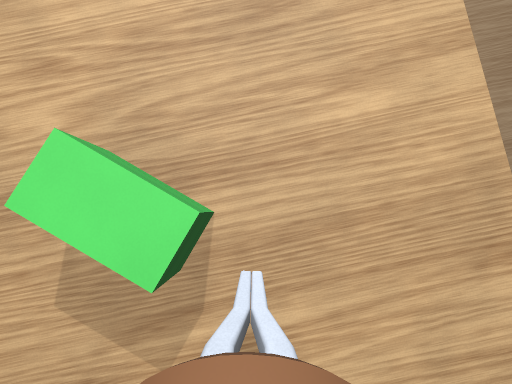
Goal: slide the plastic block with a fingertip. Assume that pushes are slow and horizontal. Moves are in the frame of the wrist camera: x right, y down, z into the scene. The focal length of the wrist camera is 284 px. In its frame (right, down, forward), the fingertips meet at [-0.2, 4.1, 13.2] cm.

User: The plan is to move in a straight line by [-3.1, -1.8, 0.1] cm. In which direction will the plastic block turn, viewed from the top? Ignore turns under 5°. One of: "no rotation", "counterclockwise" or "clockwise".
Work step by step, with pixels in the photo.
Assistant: The push goes from [251, 279] to [183, 239].
In the photo, it goes mostly left.
The center of mass is at [126, 209]. Projected to the push's height, it's at [139, 209].
The push's line passes through the center of mass.
Pushing left, through the center of mass, slides it with almost no turn.
Answer: no rotation

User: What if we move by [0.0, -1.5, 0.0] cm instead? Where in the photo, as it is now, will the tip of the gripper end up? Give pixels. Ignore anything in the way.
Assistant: [251, 247]

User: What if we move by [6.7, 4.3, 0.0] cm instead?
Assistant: [396, 371]
